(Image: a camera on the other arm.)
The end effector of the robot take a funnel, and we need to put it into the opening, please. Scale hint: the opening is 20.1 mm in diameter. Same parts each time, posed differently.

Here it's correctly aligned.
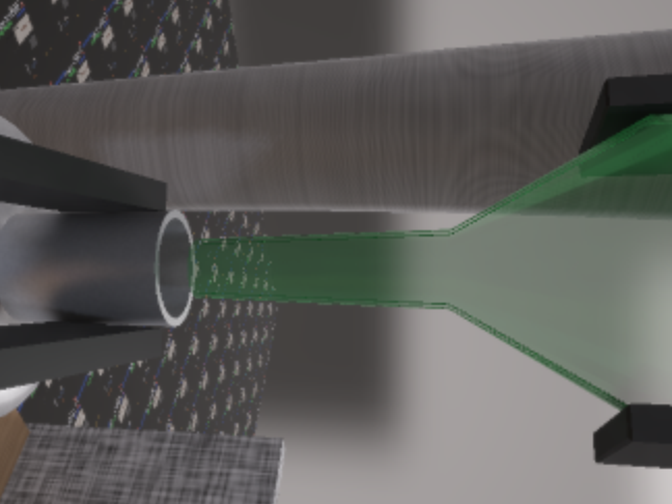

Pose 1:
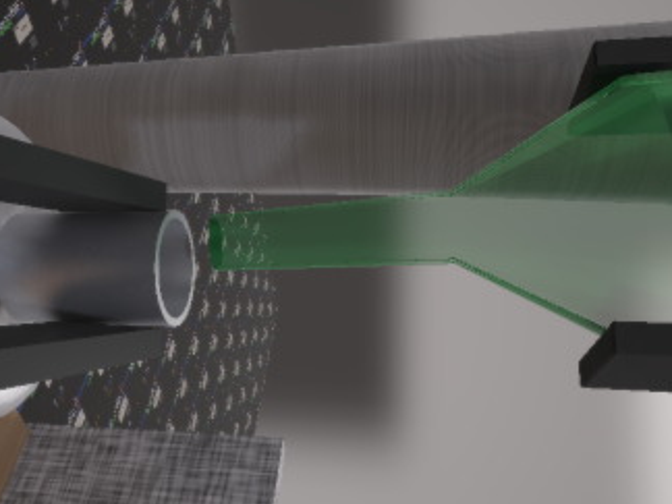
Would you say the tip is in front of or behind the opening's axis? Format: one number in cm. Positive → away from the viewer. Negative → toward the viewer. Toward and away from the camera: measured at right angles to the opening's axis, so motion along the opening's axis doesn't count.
0.86

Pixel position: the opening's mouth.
[176, 268]

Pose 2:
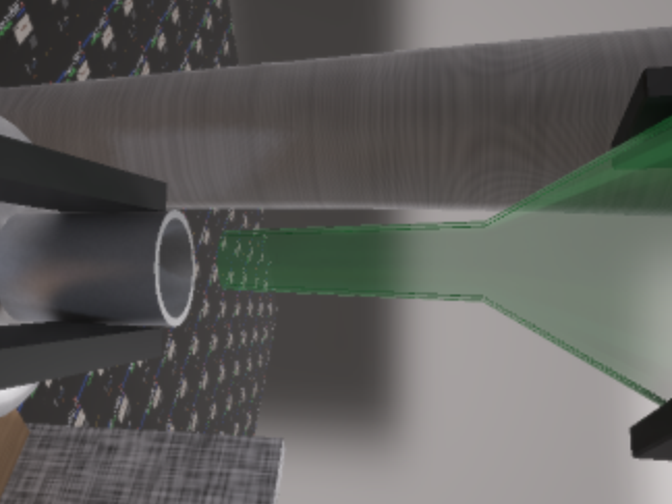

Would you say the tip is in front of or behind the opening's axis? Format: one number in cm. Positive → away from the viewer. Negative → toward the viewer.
0.05

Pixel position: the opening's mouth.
[176, 268]

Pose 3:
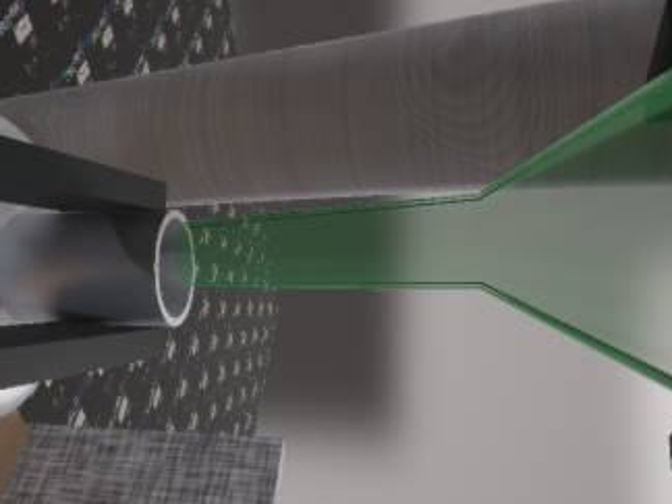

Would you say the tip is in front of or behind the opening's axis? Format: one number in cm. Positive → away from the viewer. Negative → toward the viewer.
-1.62

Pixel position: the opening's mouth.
[176, 268]

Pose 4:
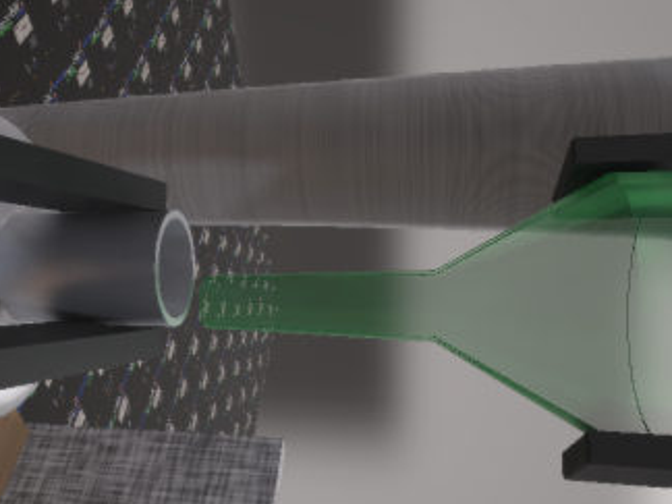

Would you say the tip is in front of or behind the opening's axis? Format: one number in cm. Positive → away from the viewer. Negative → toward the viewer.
1.48

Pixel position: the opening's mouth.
[176, 268]

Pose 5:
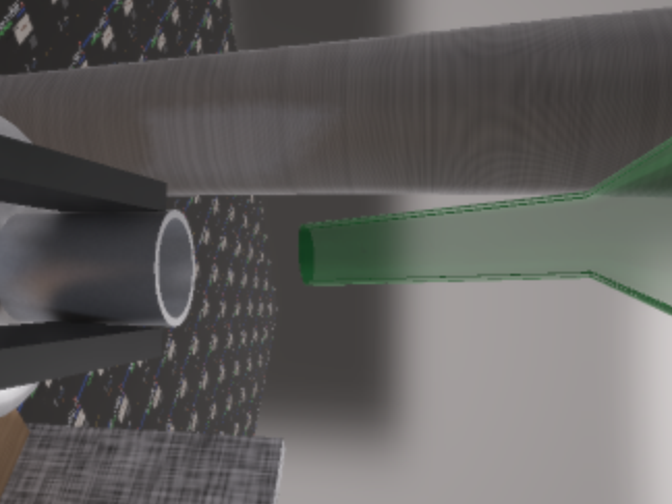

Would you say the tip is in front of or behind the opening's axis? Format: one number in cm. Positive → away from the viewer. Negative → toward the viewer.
-0.19

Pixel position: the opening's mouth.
[176, 268]

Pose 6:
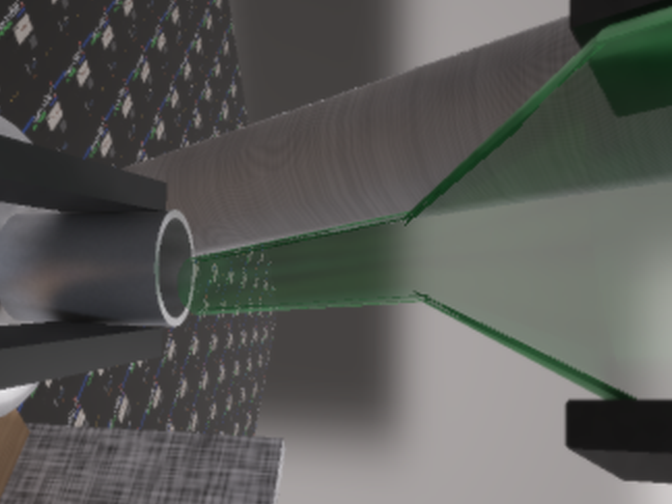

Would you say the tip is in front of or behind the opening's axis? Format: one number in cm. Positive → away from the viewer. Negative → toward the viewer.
0.08

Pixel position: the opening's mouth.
[176, 268]

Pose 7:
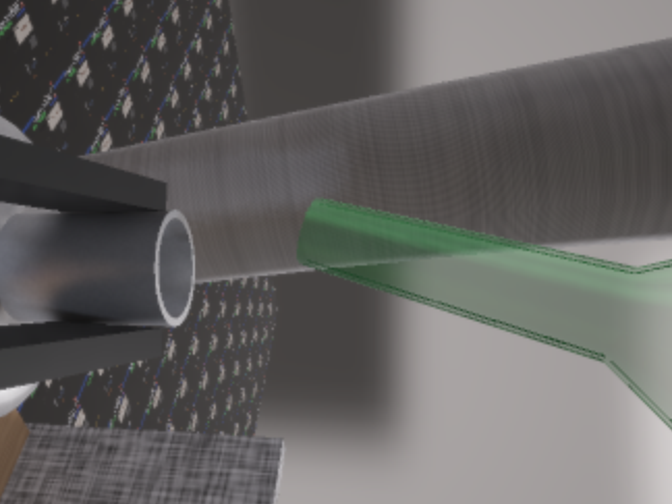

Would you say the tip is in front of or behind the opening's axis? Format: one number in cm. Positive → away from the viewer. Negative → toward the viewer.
-1.49

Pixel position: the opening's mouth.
[176, 268]
